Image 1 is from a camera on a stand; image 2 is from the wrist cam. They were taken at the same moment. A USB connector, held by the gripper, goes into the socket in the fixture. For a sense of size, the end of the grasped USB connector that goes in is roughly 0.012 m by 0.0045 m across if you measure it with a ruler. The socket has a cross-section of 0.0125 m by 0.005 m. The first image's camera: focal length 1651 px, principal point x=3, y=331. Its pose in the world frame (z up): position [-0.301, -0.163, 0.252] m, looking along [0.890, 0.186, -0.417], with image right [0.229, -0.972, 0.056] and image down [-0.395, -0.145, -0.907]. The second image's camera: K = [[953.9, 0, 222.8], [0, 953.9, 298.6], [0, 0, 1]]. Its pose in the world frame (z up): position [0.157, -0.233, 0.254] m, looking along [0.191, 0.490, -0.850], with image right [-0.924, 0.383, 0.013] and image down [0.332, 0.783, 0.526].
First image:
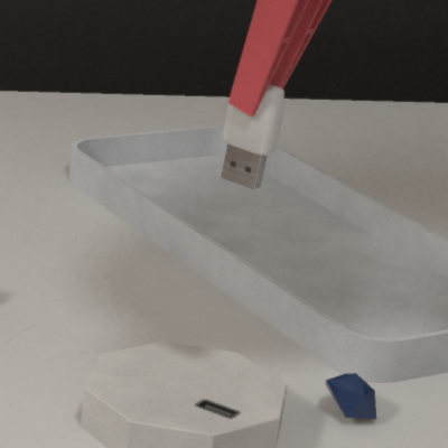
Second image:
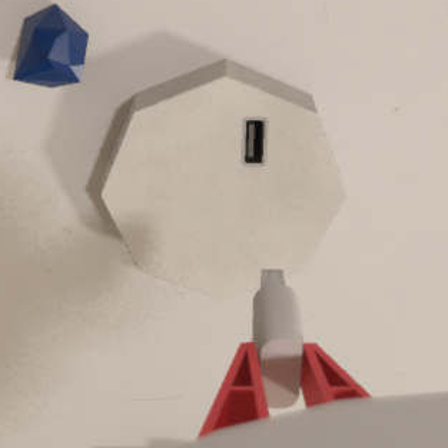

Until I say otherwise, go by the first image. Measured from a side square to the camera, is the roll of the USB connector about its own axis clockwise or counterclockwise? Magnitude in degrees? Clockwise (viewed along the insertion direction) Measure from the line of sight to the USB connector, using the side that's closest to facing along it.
25.5° clockwise

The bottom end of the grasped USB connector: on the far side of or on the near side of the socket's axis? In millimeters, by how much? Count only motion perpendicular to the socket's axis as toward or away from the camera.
0.5 mm to the far side

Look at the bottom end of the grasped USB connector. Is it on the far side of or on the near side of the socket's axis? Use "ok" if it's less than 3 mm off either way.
ok

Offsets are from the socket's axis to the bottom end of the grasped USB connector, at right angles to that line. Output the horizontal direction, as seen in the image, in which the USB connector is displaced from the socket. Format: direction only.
left

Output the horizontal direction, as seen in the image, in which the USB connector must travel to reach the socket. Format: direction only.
right

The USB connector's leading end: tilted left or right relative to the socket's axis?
left
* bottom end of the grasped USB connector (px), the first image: x=240, y=182
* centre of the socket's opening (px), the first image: x=217, y=408
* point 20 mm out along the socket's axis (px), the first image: x=224, y=353
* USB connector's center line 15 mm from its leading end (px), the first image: x=250, y=136
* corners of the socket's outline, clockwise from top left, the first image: x=197, y=405, x=204, y=400, x=237, y=412, x=230, y=417
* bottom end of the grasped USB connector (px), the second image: x=271, y=294
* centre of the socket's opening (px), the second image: x=254, y=141
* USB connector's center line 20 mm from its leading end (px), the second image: x=276, y=342
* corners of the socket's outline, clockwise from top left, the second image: x=246, y=120, x=264, y=120, x=262, y=163, x=244, y=162
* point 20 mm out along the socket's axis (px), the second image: x=257, y=171
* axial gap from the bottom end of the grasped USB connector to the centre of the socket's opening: 77.9 mm
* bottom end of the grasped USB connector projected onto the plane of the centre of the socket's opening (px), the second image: x=255, y=147
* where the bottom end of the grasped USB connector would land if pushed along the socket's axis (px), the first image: x=212, y=407
